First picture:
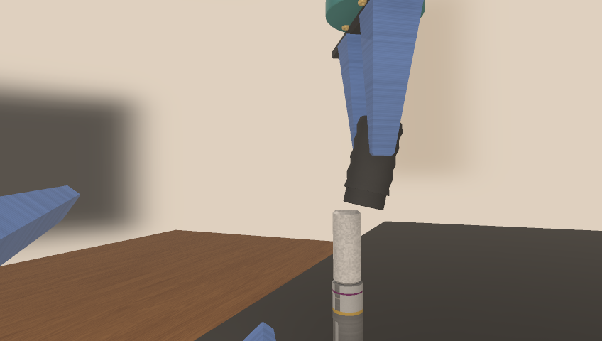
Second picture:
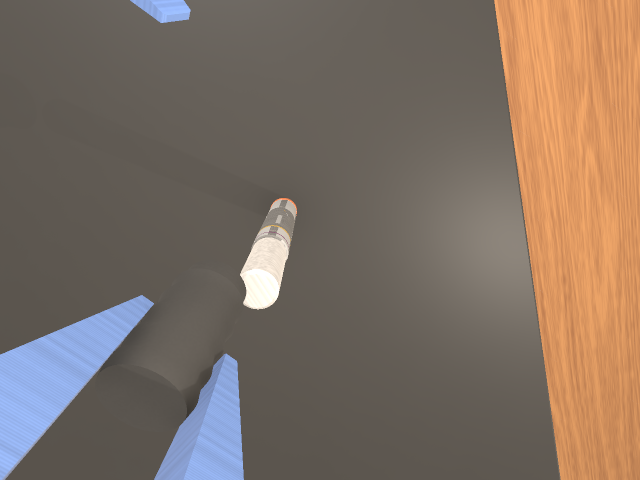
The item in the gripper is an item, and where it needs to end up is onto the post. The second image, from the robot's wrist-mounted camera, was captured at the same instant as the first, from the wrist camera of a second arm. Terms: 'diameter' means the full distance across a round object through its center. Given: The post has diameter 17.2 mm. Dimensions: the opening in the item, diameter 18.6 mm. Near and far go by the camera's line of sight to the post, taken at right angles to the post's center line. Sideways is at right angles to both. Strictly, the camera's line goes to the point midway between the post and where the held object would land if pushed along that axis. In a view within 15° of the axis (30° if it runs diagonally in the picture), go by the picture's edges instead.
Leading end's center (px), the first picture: (363, 205)
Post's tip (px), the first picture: (346, 210)
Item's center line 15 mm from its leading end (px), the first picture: (368, 180)
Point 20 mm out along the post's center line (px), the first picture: (345, 178)
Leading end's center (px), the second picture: (216, 286)
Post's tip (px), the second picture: (256, 291)
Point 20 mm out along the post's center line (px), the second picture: (247, 317)
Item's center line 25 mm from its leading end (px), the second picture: (186, 331)
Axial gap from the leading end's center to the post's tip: 4 mm
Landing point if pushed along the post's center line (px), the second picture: (218, 282)
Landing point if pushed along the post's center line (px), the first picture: (363, 212)

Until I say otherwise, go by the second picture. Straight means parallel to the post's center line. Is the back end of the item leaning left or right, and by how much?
Left, 3°

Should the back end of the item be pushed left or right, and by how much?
Right, 3°

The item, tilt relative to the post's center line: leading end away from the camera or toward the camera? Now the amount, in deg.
13° toward

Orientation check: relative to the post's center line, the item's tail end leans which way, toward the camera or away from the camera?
Away

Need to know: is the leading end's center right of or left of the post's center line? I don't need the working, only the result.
Left

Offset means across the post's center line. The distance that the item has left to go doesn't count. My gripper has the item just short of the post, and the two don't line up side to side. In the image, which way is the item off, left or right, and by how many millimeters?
Left, 15 mm

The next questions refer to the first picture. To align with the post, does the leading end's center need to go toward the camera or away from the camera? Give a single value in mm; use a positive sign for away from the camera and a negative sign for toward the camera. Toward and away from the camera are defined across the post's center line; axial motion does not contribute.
11

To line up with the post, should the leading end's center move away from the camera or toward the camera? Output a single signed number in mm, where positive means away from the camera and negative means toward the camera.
11
